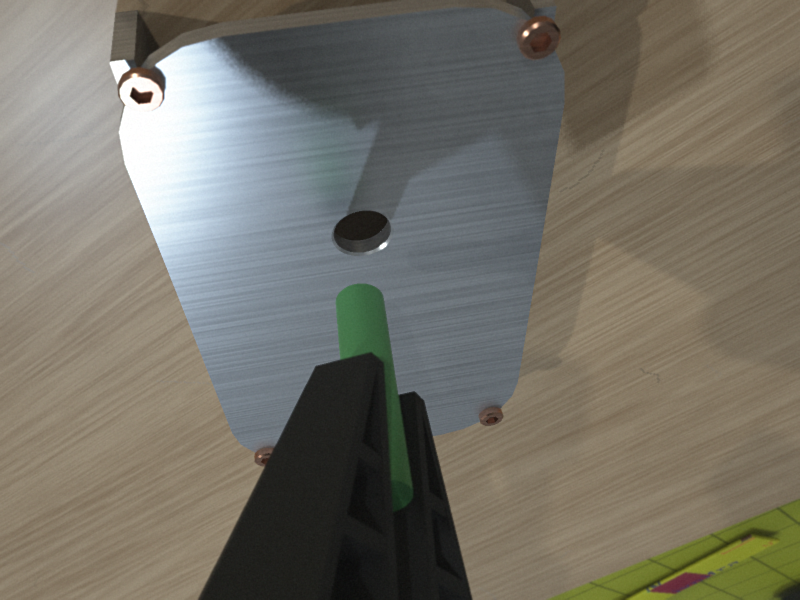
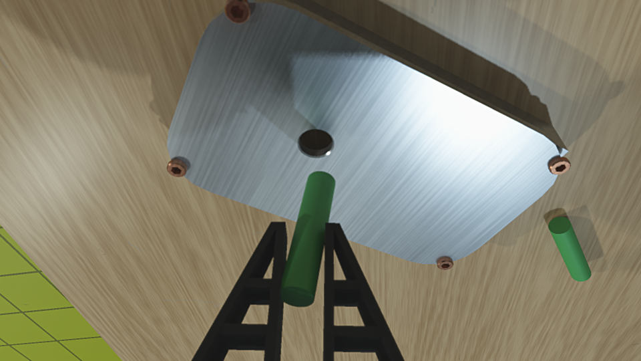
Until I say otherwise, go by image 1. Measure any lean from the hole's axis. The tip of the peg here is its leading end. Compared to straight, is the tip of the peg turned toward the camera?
No
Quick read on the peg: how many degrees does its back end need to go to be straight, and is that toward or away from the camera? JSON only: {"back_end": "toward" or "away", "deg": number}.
{"back_end": "away", "deg": 7}
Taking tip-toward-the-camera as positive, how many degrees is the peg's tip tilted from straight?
-7 degrees
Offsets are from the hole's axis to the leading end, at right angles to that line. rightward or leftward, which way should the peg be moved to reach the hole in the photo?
rightward
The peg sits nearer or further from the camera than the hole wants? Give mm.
Further, 3 mm.
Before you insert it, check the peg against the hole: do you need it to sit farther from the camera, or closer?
Closer
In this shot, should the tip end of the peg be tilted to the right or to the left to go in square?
It should be tilted to the left.
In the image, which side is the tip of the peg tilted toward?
Right
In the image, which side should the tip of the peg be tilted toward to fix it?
Left
